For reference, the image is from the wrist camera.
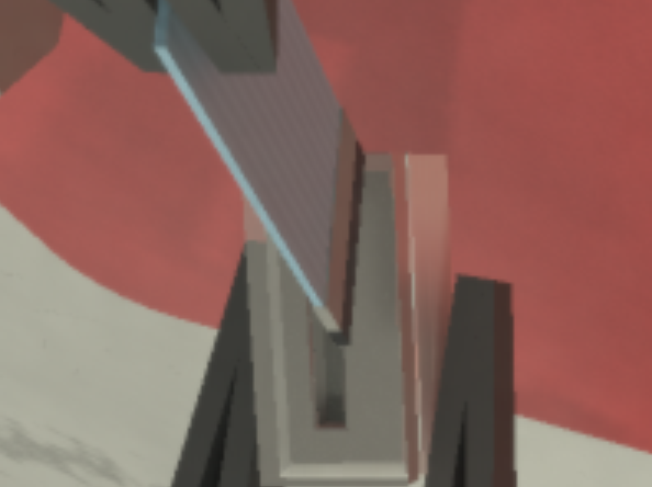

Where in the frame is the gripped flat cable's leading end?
[350, 249]

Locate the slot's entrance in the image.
[325, 322]

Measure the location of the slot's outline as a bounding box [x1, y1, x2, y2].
[305, 217, 344, 426]

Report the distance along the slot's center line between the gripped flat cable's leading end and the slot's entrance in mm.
Can't tell exactly when looking along the axis: about 0 to 8 mm. A look from the side would settle it.

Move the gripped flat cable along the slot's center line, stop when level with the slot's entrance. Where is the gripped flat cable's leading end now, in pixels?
[365, 247]

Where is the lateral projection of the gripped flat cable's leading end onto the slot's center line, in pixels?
[309, 326]

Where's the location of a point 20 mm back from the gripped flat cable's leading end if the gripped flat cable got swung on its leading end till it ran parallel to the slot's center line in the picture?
[285, 259]

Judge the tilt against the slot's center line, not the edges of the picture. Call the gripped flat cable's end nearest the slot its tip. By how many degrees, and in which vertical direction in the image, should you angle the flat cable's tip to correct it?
21° up

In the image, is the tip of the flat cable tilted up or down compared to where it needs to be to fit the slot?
down

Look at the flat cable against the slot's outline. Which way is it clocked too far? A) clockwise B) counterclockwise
A

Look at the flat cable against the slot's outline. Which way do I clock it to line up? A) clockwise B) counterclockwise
B

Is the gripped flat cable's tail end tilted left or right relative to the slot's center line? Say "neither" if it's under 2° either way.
right

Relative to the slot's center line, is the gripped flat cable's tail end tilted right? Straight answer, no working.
yes

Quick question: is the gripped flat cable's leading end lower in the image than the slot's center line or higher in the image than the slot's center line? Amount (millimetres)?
higher, 5.9 mm

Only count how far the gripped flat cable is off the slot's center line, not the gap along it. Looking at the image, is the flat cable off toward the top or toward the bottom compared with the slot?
It's off toward the top of the image.
